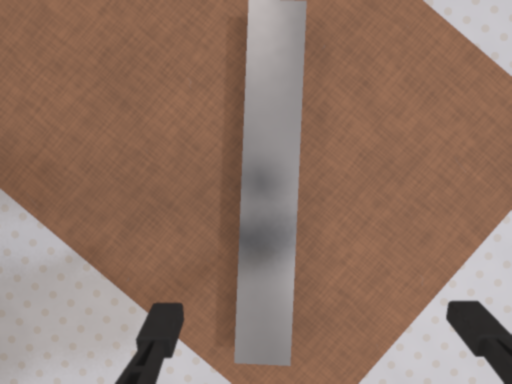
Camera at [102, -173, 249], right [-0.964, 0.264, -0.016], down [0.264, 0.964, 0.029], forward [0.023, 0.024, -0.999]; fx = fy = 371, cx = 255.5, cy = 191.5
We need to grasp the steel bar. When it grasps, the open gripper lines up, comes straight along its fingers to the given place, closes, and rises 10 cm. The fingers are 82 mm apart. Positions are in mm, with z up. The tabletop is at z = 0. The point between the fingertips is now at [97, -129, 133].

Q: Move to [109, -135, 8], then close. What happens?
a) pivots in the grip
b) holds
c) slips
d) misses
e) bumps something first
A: a
